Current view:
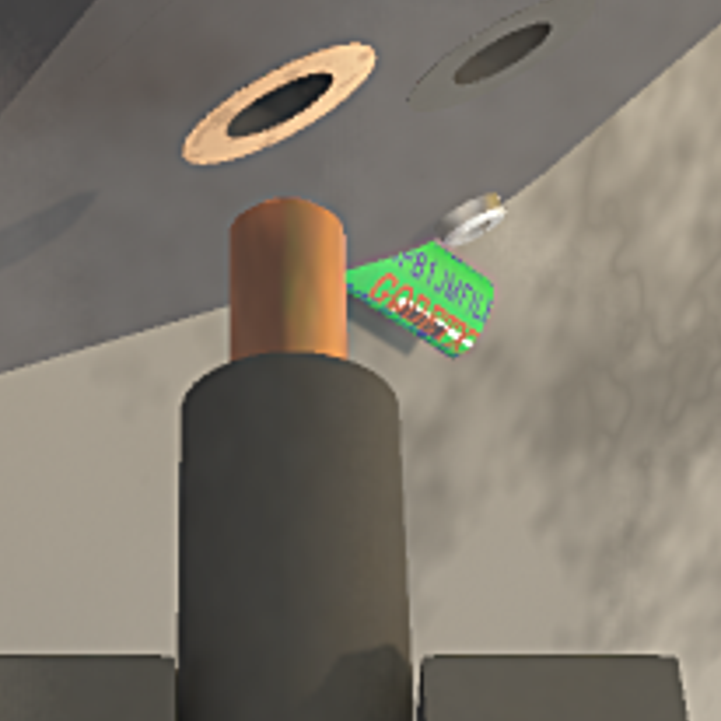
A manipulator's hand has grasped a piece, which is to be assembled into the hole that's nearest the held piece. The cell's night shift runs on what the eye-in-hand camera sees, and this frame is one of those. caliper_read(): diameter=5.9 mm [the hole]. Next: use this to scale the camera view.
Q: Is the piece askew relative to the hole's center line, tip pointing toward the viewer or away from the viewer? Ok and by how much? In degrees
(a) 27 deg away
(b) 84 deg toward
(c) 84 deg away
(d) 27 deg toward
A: a

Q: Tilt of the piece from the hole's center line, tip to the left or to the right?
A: right

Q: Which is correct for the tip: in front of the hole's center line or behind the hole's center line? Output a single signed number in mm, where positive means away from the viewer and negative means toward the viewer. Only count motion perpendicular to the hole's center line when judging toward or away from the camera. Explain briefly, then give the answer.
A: Tip at (285, 222), hole at (279, 105)
Gap along the axis ≈ 5.4 mm
Pushed straight in, it lands at (234, 126)
Its miss has a component of 3.2 px toward the viewer
Scale that way ≈ 6.03 px/mm
Offset = 3.2 / 6.03 = 0.5 mm
Final answer: -0.5

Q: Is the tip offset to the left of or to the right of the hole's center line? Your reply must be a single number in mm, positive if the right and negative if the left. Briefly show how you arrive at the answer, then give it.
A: Tip at (285, 222), hole at (279, 105)
Gap along the axis ≈ 5.4 mm
Pushed straight in, it lands at (234, 126)
Its miss has a component of 49.8 px to the left
Scale that way ≈ 20.65 px/mm
Offset = 49.8 / 20.65 = 2.4 mm
Final answer: -2.4

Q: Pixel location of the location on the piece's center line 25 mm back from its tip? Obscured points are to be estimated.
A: (294, 692)

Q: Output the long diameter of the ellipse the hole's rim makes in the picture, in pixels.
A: 121 px

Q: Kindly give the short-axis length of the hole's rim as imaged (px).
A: 35 px

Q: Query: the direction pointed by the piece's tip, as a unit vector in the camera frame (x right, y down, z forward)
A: [0.00, -0.81, 0.58]
